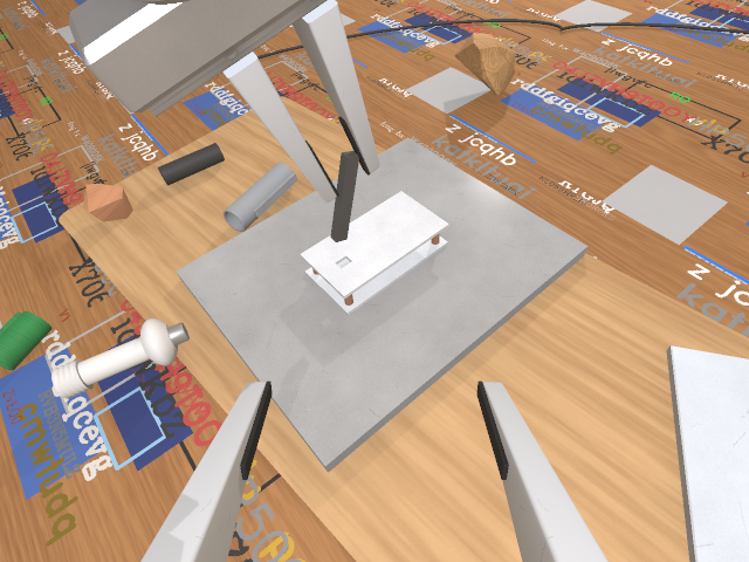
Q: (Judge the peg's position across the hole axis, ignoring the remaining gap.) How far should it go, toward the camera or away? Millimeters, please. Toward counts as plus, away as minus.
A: +3.9 mm

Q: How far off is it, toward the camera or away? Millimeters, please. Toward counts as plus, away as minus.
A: -3.9 mm

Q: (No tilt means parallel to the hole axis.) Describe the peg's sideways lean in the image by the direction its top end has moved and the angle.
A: Right, 15°

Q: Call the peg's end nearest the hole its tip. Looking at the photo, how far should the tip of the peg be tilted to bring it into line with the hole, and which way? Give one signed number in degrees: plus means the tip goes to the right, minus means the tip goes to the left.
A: 15°

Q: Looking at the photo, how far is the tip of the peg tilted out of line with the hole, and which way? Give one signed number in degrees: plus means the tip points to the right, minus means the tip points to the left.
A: -15°

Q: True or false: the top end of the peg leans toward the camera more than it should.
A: False

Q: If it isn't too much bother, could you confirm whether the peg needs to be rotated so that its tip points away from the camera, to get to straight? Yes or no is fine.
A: Yes

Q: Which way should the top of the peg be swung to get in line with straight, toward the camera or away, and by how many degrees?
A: Toward the camera, 9°
